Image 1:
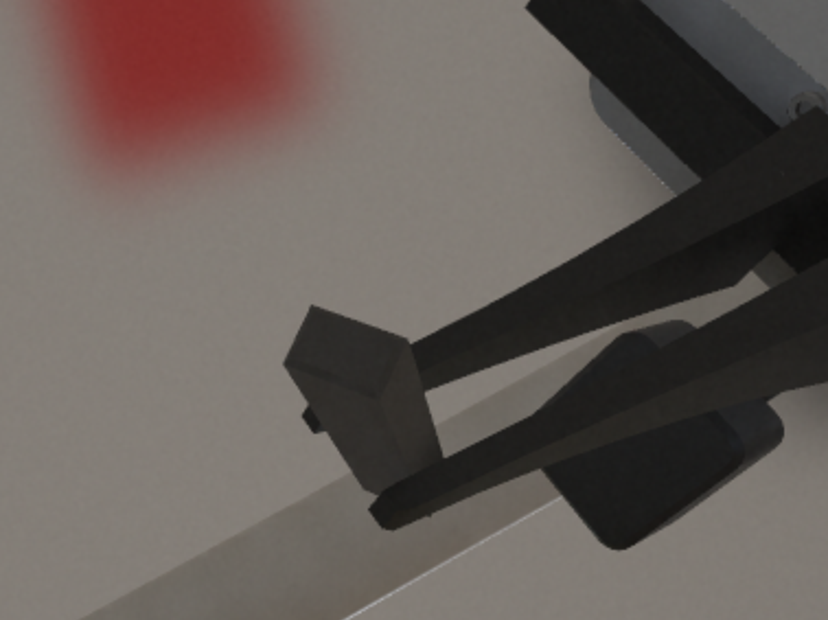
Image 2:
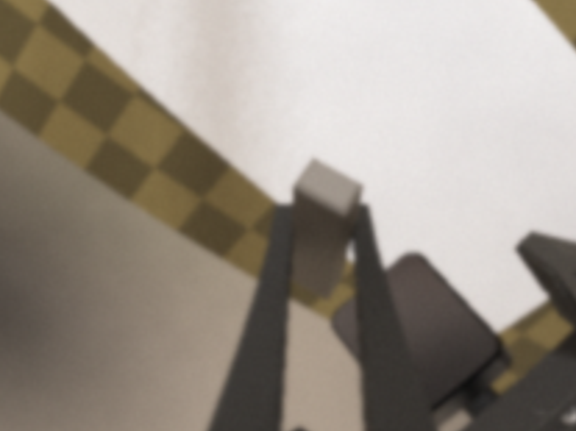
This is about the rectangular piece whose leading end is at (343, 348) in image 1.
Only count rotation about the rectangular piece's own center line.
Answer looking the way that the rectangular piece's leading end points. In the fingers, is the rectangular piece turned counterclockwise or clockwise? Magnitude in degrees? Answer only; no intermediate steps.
31° clockwise
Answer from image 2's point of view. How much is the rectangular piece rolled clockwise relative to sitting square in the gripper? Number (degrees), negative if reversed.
+31
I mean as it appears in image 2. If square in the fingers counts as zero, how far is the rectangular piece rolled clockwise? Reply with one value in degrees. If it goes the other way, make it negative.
+31
